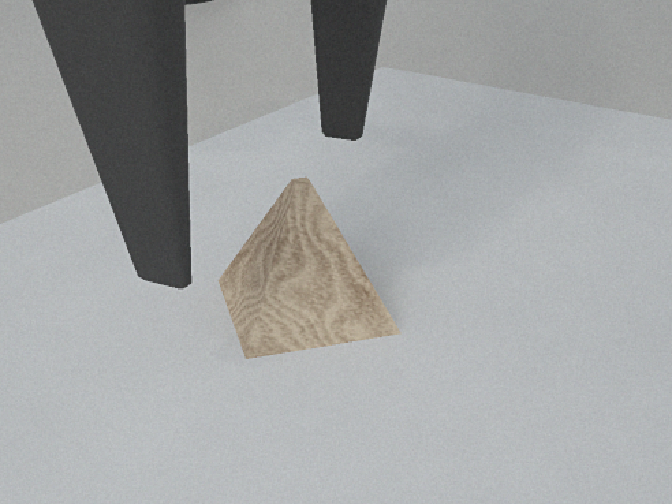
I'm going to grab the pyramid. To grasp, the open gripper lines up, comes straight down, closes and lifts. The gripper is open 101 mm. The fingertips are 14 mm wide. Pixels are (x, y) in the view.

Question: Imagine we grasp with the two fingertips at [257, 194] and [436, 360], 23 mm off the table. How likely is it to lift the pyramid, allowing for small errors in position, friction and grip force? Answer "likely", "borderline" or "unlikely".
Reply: borderline
